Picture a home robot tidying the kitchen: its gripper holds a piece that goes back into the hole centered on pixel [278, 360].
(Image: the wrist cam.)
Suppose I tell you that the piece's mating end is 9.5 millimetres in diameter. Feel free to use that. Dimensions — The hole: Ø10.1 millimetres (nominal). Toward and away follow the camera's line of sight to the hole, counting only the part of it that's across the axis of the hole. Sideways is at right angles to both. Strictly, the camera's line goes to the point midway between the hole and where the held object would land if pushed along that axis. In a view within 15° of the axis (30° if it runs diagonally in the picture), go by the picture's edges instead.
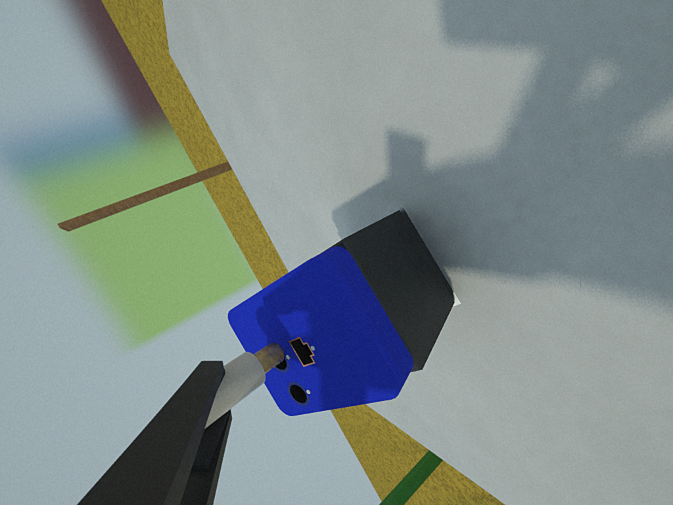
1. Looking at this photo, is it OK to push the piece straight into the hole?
Not yet. Swing the piece's back end 4° toward the bottom of the picture and 5° toward the viewer, pivoting on its tip. Move the piece 3 mm toward the bottom of the picture and 11 mm away from the viewer. Then push it straight in.
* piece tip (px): (278, 350)
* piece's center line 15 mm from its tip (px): (251, 369)
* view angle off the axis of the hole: 56°
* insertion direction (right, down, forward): [0.52, -0.29, 0.81]
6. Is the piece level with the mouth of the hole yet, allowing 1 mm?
no
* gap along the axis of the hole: 4 mm
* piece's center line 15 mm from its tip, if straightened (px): (254, 370)
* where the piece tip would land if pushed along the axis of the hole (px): (284, 345)
